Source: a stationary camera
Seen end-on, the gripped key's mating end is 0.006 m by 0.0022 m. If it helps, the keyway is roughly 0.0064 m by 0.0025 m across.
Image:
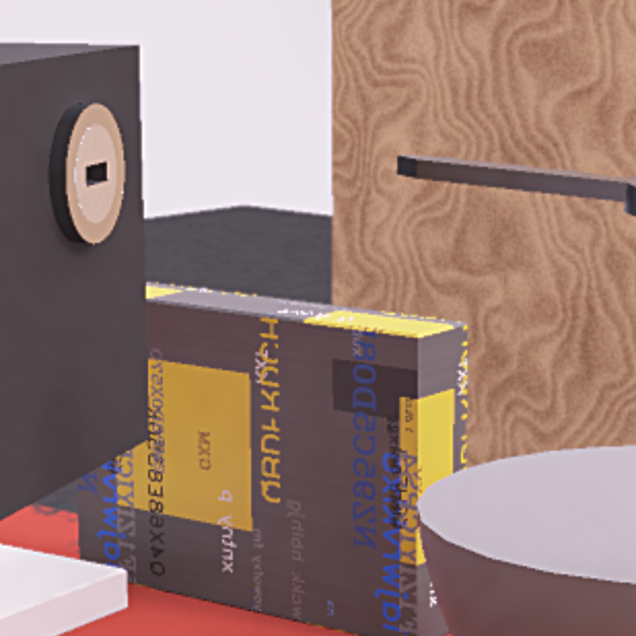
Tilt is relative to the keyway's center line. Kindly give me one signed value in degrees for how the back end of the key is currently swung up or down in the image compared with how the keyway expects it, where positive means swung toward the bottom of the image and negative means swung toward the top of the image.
+4.1°

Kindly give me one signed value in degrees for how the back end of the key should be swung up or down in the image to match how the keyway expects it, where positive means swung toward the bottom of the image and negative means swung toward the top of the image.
-4.1°

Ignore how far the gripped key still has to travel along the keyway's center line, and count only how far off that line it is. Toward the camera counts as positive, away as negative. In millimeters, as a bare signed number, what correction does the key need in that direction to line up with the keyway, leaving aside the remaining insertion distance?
-7.7

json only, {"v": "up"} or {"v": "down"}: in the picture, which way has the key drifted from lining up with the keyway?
{"v": "up"}
